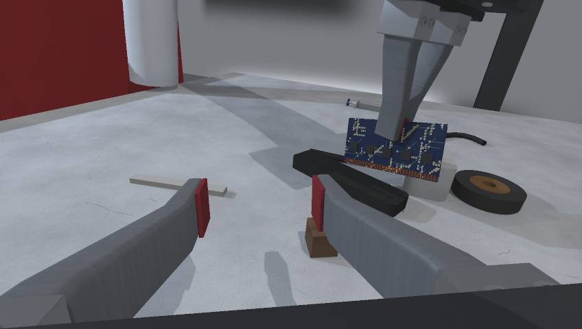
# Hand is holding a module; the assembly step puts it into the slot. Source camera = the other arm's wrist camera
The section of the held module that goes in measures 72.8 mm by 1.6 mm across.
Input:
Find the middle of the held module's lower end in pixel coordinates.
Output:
(384, 171)

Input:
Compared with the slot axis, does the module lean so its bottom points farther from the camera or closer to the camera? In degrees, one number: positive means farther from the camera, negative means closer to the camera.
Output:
-16.8

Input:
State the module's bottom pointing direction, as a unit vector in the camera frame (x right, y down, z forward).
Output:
[-0.09, 0.98, 0.15]

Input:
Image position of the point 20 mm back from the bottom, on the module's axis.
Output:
(388, 142)

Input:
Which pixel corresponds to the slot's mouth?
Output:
(349, 177)

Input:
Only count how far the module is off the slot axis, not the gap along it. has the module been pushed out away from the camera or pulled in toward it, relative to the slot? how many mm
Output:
pulled in toward the camera, 5.9 mm

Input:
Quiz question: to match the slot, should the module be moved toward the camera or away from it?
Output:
Away from it

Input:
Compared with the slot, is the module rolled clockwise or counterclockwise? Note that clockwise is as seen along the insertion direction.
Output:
Clockwise

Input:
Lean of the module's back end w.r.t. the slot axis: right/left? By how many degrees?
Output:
Left, 4.5°

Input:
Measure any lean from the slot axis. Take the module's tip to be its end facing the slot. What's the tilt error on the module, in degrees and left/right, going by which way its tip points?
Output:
4.5° right

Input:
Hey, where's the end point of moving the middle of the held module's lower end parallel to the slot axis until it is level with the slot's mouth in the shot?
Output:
(380, 188)

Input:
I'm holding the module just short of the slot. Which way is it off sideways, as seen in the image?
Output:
Right.

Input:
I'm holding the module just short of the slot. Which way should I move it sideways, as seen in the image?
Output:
Left.
